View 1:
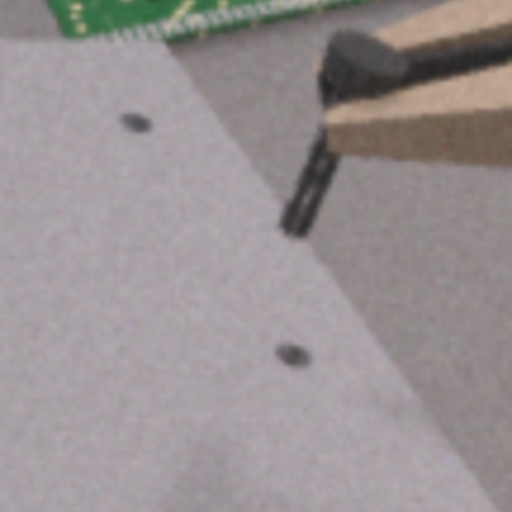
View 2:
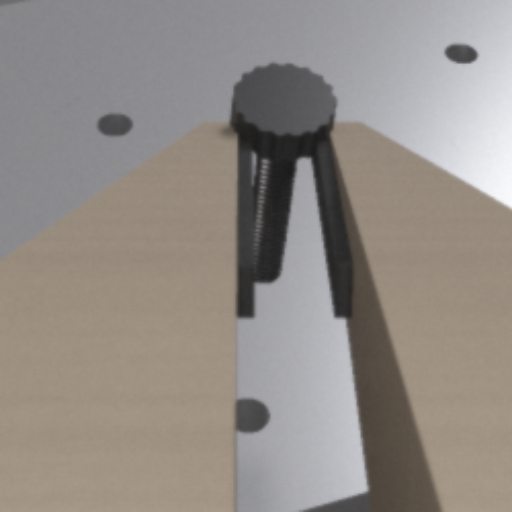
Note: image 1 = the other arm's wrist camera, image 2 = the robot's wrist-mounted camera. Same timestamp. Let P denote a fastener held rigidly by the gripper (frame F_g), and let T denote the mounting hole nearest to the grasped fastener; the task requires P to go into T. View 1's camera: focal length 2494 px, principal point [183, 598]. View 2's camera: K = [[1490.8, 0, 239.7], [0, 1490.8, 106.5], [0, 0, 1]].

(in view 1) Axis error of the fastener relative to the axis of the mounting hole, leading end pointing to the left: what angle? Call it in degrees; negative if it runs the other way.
4
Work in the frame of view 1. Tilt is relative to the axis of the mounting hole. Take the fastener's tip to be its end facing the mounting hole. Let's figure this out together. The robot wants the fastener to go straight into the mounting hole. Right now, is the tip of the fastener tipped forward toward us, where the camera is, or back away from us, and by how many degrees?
Forward toward us, 4 degrees.
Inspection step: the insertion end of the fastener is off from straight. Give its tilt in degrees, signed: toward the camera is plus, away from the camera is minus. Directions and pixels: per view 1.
4°
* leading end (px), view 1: [291, 231]
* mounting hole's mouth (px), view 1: [294, 356]
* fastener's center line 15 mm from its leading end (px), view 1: [339, 123]
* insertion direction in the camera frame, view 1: [-0.26, 0.73, 0.64]
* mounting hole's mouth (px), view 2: [247, 415]
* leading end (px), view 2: [262, 270]
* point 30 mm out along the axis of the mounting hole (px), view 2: [258, 210]
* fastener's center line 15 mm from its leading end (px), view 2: [275, 169]
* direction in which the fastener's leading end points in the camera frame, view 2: [-0.07, 0.72, 0.69]
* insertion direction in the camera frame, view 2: [-0.03, 0.77, 0.63]
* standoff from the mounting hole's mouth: 16.7 mm
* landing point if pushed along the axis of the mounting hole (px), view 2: [256, 377]
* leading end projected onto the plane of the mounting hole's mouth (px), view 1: [252, 344]
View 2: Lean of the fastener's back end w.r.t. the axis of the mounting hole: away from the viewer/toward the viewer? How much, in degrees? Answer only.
5° toward
